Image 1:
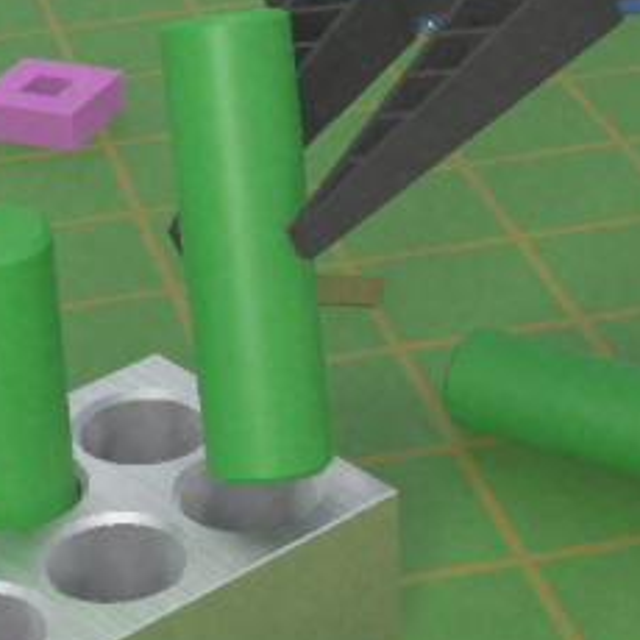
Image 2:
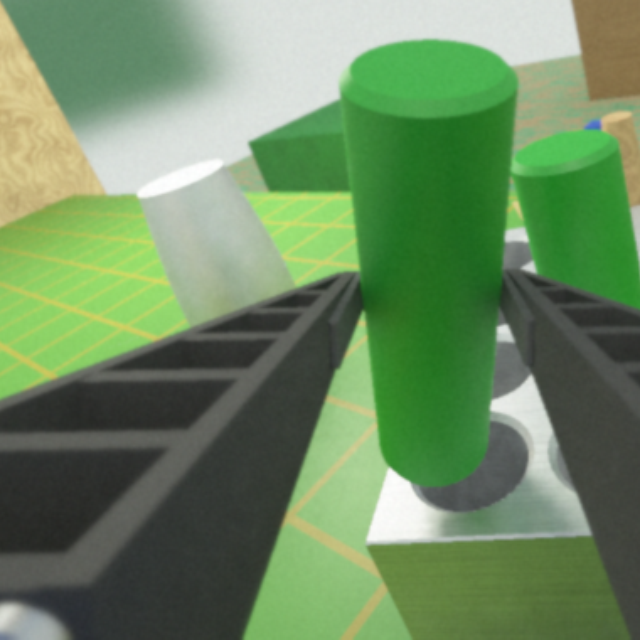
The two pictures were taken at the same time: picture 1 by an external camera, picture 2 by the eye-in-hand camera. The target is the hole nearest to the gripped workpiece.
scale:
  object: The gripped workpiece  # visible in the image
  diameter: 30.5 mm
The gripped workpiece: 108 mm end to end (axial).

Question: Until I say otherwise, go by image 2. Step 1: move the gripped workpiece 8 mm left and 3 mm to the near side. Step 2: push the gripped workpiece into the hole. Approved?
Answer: Not yet. That move goes the wrong way. Swing the gripped workpiece's upper end 12.1° left and 17.4° to the far side, pivoting on its leading end. Shift the gripped workpiece 8 mm right and 3 mm to the near side. Then push it straight in.
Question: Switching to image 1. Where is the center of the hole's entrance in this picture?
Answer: (247, 489)
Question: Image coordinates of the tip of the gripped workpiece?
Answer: (271, 472)
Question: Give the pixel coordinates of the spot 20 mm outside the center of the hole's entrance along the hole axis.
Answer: (244, 418)
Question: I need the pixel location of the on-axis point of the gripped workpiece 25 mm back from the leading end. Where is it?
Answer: (260, 369)
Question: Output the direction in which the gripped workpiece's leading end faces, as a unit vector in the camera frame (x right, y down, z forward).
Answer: [0.11, 0.98, 0.16]
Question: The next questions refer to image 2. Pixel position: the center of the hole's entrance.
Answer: (470, 457)
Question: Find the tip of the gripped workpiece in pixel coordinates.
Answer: (433, 439)
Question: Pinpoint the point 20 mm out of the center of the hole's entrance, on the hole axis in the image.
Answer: (450, 403)
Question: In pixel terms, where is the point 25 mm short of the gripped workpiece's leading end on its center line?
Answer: (432, 382)
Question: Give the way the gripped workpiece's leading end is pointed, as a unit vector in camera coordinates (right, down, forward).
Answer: [0.00, 0.79, 0.61]
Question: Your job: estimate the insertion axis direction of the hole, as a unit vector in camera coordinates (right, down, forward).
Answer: [0.28, 0.87, 0.40]
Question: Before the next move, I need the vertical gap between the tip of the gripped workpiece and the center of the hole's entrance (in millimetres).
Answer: 8
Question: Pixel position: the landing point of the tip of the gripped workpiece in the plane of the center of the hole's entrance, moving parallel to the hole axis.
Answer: (442, 461)
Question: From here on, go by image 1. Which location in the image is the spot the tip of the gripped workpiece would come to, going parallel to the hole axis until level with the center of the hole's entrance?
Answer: (272, 501)
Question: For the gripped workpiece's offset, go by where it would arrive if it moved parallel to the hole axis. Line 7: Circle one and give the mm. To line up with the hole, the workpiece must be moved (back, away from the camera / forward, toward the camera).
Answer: Back, away from the camera, 6 mm
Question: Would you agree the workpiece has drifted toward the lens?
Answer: Yes
